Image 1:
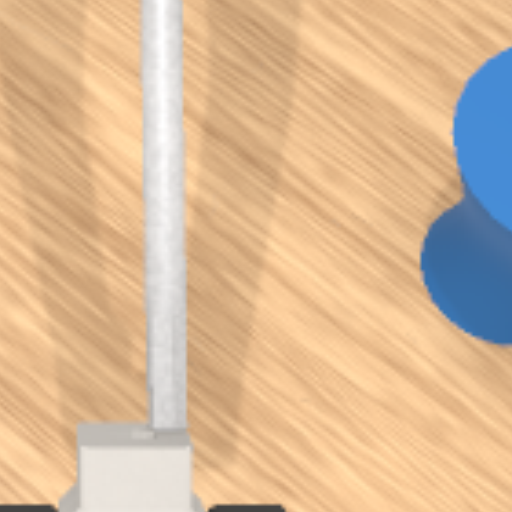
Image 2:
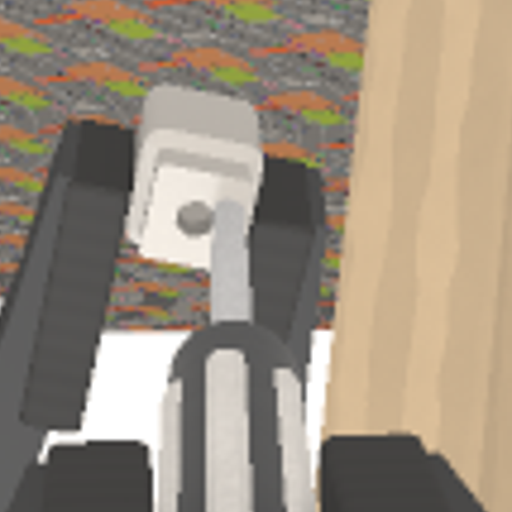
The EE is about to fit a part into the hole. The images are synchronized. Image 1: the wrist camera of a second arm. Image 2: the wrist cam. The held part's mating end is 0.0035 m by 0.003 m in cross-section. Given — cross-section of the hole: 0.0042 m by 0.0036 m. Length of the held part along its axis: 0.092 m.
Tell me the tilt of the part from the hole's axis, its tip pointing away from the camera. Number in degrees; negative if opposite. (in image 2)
2

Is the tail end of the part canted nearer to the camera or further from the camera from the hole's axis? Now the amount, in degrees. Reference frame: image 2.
2° nearer
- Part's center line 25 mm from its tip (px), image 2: [231, 303]
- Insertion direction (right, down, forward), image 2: [0.01, -0.29, 0.96]
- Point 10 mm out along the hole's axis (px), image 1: [133, 318]
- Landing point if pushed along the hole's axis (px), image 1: [167, 431]

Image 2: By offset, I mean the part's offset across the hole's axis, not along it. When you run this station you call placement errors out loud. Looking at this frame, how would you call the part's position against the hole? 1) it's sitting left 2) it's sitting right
2

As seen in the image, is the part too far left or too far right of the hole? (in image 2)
Too far right
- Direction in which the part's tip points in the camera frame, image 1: [0.02, 1.00, 0.07]
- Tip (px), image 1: [167, 429]
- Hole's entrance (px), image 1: [132, 434]
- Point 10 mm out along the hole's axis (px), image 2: [196, 255]
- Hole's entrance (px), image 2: [195, 219]
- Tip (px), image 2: [227, 213]
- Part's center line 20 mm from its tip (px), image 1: [164, 196]

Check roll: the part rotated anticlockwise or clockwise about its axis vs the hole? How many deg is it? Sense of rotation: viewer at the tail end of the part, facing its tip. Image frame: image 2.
Can't tell exactly from this view: somewhere between 2° anticlockwise and 36° anticlockwise. I'd look again from closer, or from another side.
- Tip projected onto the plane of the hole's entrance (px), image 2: [227, 212]

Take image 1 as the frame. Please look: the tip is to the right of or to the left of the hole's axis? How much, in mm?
3 mm right

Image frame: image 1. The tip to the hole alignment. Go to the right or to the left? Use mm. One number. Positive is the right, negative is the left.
-3
